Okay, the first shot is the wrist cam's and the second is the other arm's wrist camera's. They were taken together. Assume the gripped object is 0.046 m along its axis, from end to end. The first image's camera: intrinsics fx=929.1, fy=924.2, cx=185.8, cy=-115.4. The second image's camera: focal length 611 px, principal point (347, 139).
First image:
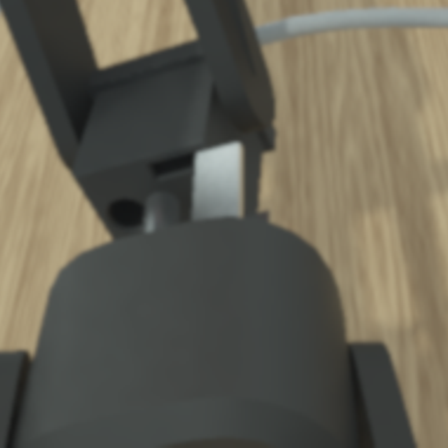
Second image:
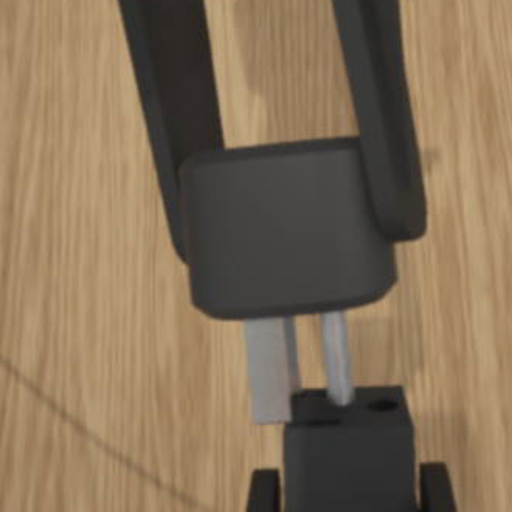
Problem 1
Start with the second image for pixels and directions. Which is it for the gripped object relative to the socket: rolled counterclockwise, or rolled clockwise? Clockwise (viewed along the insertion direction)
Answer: Clockwise
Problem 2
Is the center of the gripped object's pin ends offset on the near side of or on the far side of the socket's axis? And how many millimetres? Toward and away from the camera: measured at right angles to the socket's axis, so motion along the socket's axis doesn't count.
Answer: Near side, 1.1 mm
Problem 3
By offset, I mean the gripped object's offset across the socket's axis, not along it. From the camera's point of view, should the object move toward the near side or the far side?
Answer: Toward the far side.
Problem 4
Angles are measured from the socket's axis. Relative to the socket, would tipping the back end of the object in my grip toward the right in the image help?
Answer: Yes
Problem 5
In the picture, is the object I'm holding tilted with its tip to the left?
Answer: No
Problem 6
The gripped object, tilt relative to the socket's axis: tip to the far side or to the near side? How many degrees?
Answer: 0°
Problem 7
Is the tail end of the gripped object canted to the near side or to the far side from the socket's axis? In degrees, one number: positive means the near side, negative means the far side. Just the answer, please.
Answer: 0
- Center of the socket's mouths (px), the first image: (163, 206)
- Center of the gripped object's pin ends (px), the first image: (201, 192)
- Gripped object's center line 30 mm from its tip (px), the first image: (189, 382)
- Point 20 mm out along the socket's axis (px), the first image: (139, 323)
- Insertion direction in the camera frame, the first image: [0.13, -0.44, 0.89]
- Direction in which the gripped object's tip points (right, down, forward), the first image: [0.06, -0.42, 0.91]
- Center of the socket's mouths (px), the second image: (347, 405)
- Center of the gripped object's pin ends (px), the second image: (308, 405)
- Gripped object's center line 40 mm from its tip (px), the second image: (285, 176)
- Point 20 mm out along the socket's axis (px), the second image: (344, 290)
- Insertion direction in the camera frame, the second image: [0.03, 1.00, -0.04]
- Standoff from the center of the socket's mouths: 0.7 mm
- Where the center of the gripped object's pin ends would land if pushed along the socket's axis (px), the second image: (308, 409)
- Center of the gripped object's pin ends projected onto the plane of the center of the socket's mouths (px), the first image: (202, 188)
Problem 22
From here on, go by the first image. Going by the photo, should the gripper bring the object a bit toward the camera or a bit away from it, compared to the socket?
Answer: A bit away from the camera, 4.9 mm.
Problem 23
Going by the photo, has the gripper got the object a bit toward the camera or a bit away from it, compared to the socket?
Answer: A bit toward the camera, 4.9 mm.
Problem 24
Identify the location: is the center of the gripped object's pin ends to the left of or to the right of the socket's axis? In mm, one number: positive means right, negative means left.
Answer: +5.0
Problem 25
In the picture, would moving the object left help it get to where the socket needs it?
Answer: Yes
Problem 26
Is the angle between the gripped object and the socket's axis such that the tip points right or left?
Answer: Left
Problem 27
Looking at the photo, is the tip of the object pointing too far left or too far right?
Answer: It's pointing too far left.
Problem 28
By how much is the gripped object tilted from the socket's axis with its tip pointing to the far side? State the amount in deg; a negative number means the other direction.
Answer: +2
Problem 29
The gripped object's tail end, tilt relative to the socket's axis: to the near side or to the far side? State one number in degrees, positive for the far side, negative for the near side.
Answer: -2
